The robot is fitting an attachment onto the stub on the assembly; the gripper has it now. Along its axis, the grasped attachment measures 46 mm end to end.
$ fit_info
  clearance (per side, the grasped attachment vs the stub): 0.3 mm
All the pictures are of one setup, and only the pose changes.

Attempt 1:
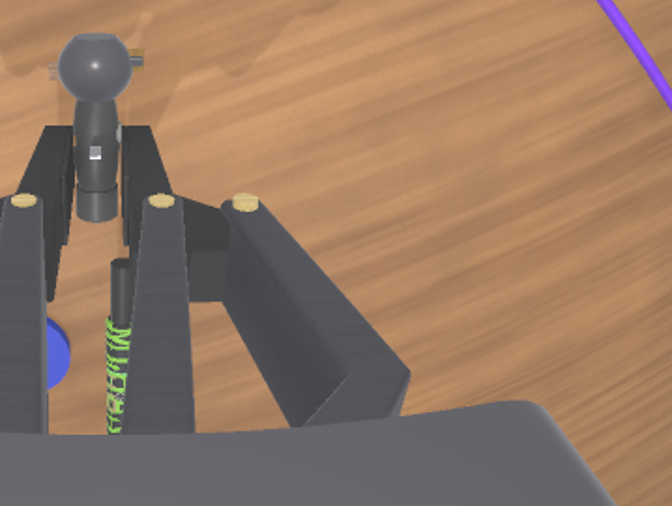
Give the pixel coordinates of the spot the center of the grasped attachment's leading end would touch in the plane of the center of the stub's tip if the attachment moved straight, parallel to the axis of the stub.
[97, 268]

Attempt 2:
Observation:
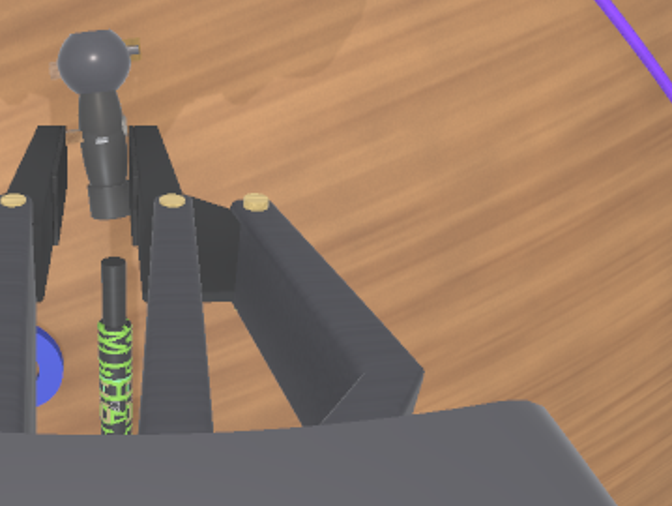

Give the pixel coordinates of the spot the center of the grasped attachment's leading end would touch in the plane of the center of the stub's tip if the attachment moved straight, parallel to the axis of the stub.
[113, 266]

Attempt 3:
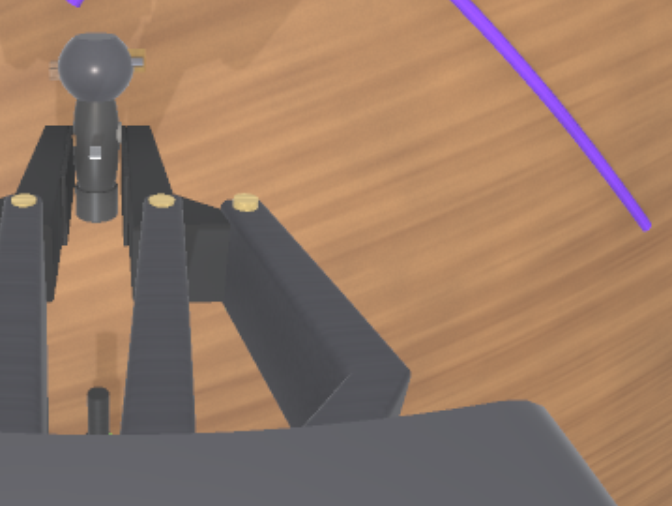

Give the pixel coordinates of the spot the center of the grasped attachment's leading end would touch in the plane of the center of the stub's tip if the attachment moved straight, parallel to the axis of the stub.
[98, 393]
